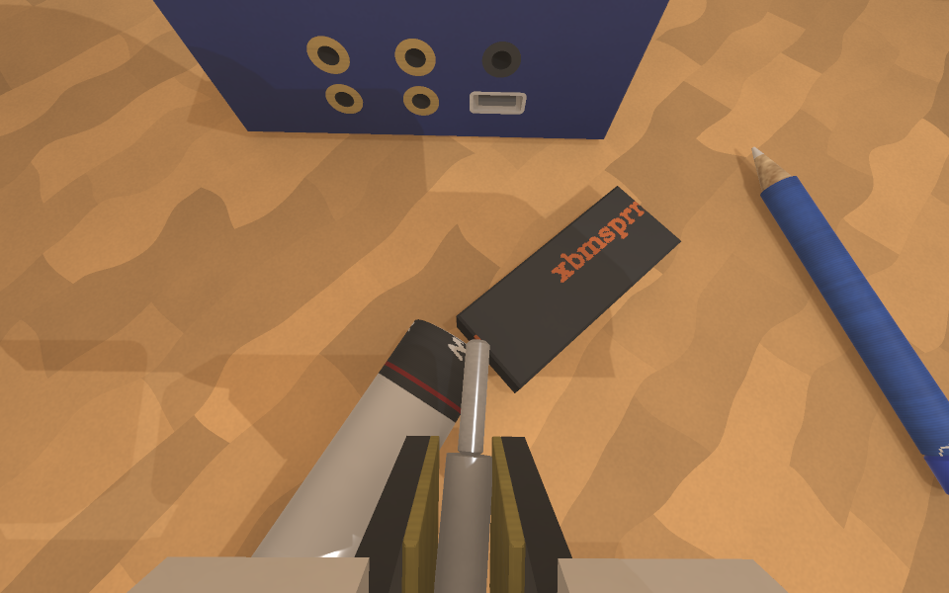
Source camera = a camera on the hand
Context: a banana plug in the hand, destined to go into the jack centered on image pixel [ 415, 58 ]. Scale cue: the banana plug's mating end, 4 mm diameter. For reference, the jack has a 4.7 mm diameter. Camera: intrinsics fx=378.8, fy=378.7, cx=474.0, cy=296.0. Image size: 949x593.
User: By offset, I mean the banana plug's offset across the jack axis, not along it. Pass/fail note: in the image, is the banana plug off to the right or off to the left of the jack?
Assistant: Off to the right
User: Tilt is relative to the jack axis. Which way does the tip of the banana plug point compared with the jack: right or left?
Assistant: Right
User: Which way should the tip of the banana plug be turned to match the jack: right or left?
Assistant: Left
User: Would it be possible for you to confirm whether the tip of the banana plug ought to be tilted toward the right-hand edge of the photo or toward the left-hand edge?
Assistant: It ought to be tilted toward the left-hand edge.
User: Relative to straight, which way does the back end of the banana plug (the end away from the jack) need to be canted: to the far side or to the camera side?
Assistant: Camera side
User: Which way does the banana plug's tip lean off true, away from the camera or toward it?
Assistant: Toward
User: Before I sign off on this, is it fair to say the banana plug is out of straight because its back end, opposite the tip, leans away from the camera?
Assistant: Yes
